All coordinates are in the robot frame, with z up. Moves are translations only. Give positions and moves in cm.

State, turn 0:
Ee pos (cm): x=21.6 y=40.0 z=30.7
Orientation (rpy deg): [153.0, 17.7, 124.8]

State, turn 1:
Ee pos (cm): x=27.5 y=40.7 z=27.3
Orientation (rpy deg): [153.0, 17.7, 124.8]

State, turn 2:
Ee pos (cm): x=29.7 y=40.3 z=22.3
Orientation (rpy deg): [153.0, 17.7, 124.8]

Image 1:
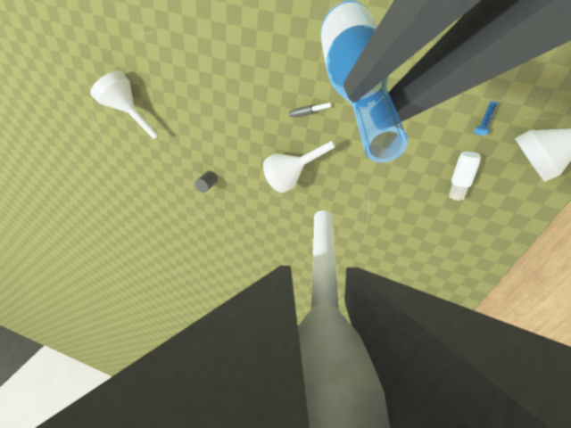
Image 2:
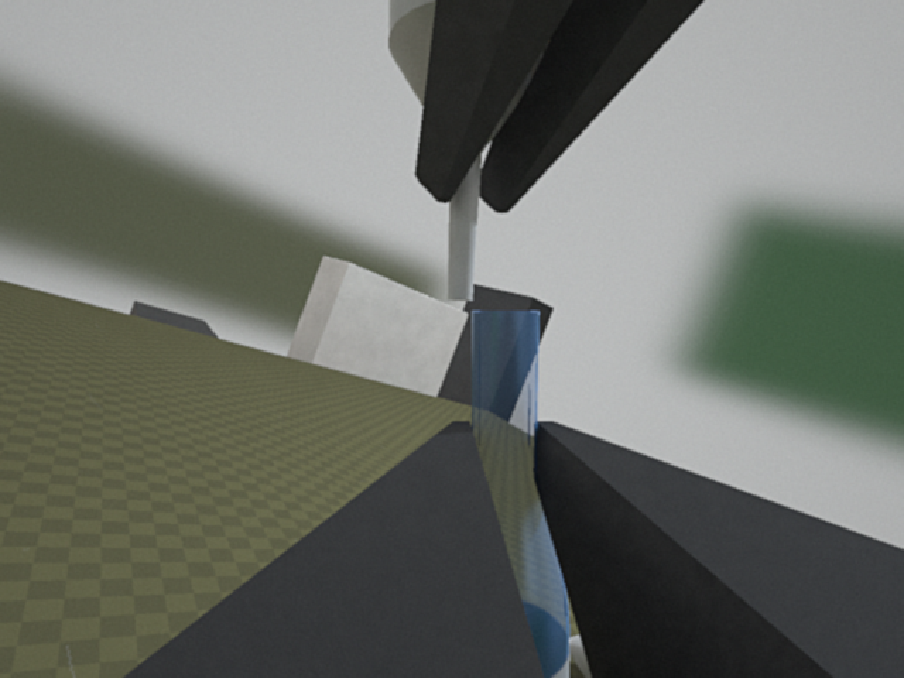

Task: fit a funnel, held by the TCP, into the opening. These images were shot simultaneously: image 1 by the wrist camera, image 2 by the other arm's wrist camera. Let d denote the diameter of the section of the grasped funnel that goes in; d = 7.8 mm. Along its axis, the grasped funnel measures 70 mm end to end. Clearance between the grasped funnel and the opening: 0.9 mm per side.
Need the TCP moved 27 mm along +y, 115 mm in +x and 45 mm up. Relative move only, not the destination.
x=11.5 y=2.7 z=4.5
